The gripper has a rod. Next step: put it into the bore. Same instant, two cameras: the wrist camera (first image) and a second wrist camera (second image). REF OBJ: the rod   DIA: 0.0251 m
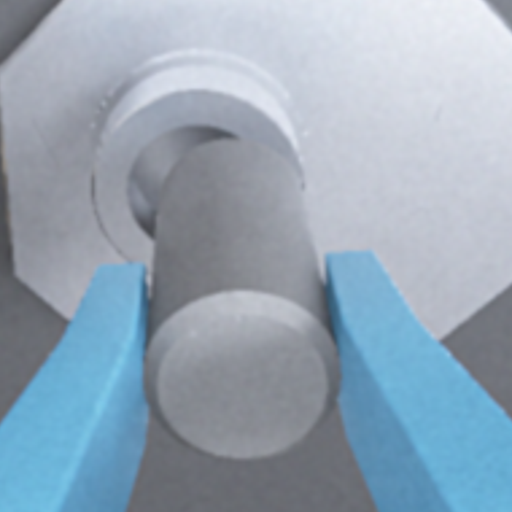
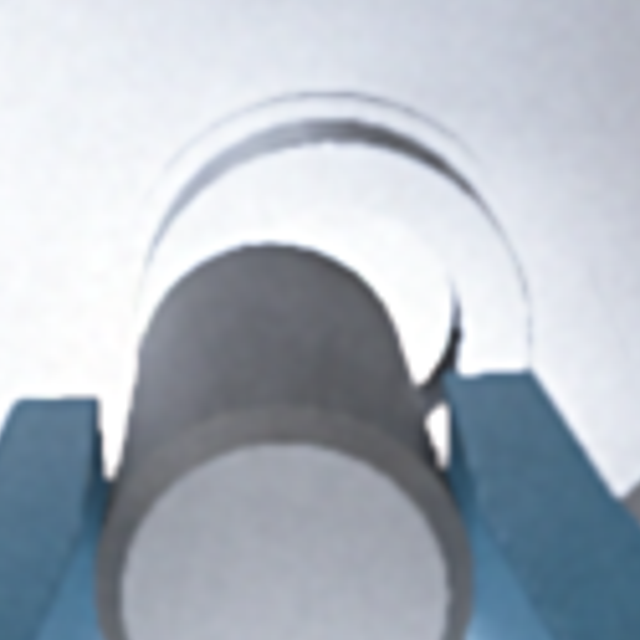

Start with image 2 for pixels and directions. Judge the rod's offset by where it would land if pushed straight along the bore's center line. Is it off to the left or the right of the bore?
left
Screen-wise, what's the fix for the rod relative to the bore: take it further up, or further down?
Take it further up on the screen.
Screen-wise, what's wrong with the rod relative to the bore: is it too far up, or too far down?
It's too far down on the screen.
